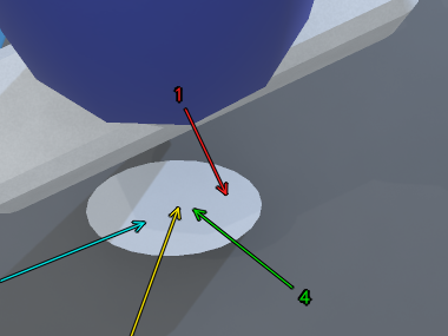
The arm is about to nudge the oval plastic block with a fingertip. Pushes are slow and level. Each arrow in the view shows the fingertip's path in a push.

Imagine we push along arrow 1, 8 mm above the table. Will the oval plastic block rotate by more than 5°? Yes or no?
Yes
